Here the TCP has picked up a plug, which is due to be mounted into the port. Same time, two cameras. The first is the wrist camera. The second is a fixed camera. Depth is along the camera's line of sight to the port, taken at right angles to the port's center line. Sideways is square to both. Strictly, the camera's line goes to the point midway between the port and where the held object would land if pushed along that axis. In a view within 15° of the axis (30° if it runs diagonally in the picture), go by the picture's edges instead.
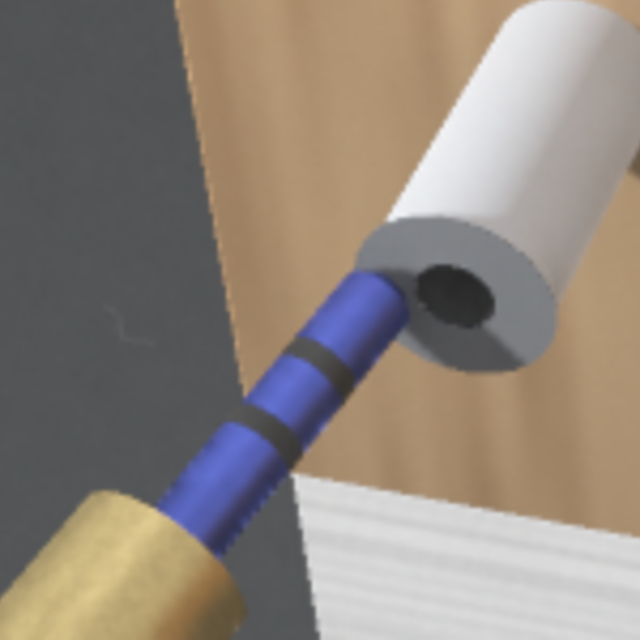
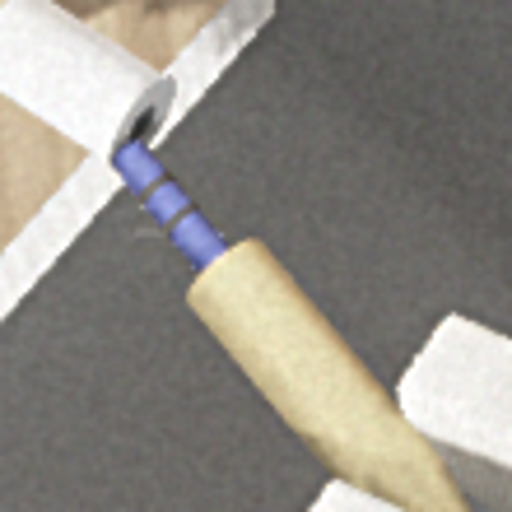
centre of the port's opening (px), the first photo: (455, 295)
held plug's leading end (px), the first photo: (384, 289)
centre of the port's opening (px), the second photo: (142, 122)
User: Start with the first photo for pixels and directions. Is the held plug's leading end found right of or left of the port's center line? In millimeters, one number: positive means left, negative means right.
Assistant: 3
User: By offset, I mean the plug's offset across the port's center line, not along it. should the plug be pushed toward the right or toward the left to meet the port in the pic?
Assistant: toward the right
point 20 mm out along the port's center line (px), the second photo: (326, 245)
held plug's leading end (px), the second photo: (123, 150)
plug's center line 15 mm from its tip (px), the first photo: (147, 581)
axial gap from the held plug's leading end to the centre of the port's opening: 0 mm
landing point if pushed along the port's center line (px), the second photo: (119, 147)
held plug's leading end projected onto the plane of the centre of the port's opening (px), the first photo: (389, 281)
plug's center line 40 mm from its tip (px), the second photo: (414, 499)
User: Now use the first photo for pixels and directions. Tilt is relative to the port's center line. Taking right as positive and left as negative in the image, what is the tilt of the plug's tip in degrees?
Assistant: 9°
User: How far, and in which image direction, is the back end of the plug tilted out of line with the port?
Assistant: 9° to the left
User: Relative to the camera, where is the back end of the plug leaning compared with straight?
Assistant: Away from the camera
